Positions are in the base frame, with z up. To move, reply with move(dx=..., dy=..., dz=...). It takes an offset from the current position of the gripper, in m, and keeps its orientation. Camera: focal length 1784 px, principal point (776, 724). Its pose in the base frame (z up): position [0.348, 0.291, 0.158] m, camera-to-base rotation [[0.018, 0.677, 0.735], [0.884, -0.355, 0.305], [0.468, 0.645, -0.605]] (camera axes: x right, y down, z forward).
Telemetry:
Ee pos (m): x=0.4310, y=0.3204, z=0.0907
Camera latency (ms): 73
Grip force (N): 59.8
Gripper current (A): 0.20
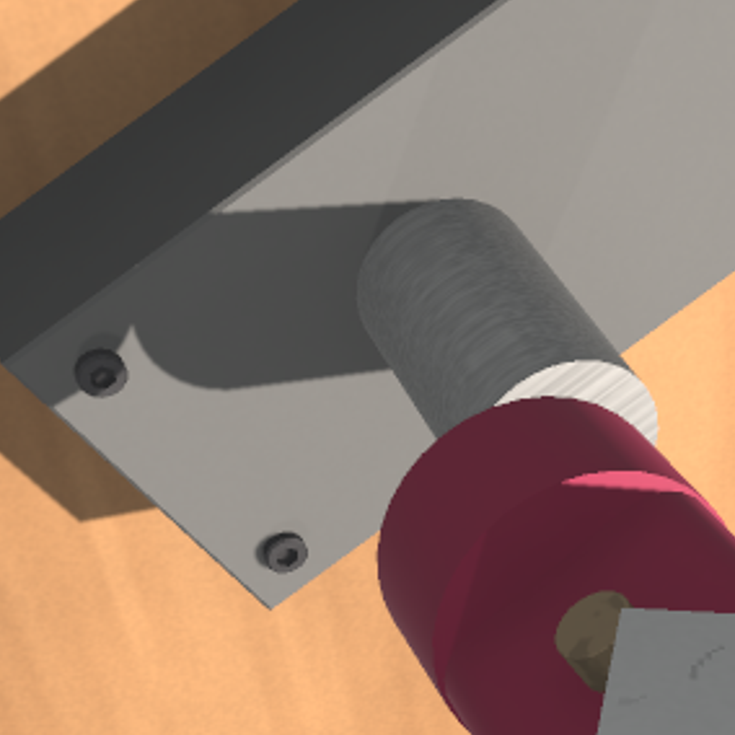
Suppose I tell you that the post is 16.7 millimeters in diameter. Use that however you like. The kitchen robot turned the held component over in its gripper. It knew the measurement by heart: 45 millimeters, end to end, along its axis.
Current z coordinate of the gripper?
0.0907 m
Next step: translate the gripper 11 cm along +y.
move(dx=0.0000, dy=0.1100, dz=0.0000)
